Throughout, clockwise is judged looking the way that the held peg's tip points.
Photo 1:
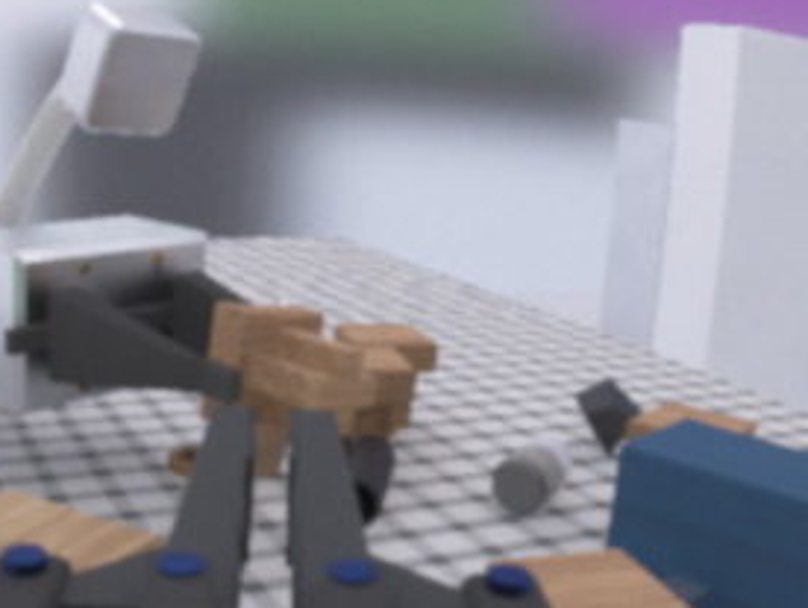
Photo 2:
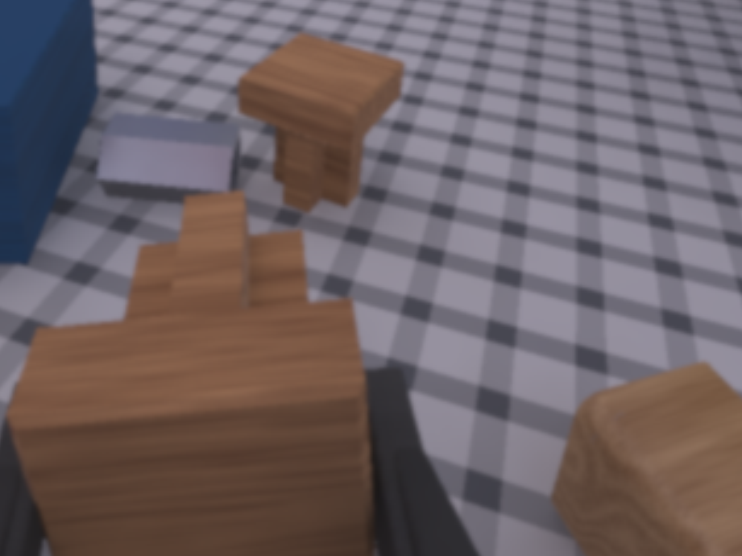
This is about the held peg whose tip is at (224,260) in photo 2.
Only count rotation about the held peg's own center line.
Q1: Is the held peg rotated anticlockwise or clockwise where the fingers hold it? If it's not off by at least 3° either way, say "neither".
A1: Anticlockwise
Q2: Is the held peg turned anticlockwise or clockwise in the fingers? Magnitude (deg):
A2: Anticlockwise, 8°
